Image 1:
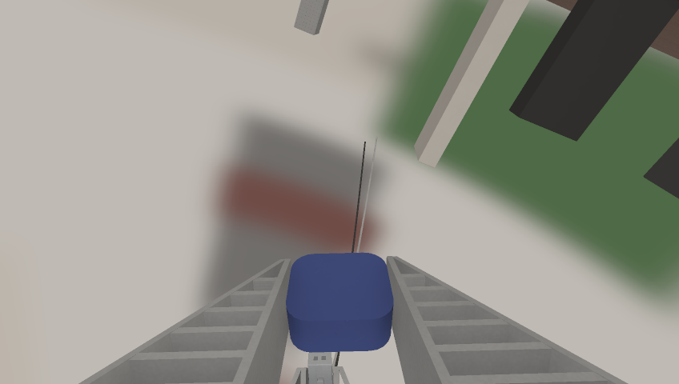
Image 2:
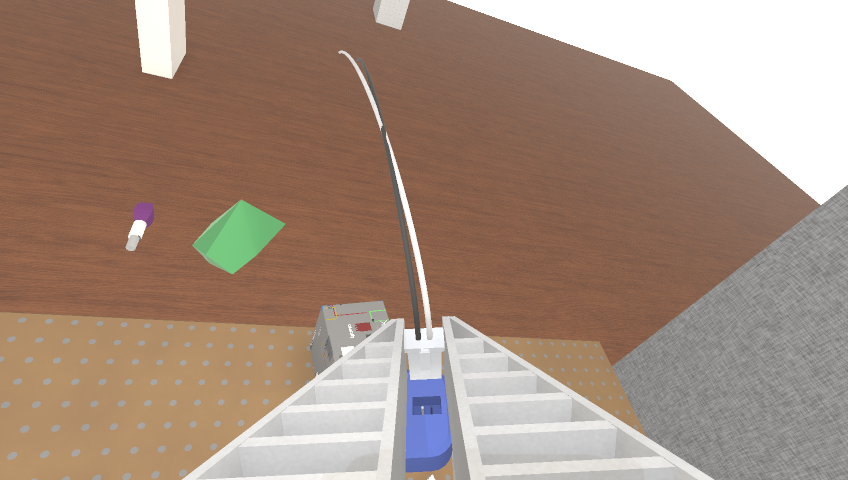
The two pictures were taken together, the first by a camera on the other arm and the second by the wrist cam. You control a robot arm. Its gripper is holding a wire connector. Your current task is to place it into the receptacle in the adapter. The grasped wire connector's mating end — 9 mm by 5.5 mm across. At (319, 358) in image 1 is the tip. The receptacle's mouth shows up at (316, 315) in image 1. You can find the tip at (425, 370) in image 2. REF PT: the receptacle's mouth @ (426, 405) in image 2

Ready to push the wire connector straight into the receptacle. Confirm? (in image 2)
Yes. It's lined up and straight, so push it straight in.
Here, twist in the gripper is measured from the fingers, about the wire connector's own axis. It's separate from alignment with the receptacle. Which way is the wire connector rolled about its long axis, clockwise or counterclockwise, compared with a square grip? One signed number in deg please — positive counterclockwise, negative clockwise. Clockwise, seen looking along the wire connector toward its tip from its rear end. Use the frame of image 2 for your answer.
0
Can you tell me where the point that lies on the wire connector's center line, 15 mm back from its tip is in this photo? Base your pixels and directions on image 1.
(321, 381)
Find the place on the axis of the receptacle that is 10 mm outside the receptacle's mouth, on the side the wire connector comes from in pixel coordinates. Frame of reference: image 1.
(318, 334)
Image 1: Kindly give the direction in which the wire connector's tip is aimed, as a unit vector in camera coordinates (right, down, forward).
[-0.02, -0.87, -0.49]
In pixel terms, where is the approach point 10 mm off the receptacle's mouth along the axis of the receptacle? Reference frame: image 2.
(426, 392)
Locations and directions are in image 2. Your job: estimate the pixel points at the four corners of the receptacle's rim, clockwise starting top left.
(412, 397), (440, 395), (441, 413), (412, 415)
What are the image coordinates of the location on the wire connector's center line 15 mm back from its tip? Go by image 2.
(424, 344)
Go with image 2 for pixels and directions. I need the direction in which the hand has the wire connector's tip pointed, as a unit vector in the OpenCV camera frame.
[0.02, 0.70, 0.71]
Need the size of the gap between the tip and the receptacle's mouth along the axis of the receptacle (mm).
24.1 mm
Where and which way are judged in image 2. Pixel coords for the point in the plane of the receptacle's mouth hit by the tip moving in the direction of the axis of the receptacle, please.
(427, 405)
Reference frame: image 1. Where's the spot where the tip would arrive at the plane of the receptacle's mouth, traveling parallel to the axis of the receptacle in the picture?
(316, 315)
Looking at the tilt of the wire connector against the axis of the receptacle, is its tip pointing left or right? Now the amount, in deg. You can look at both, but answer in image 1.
0°
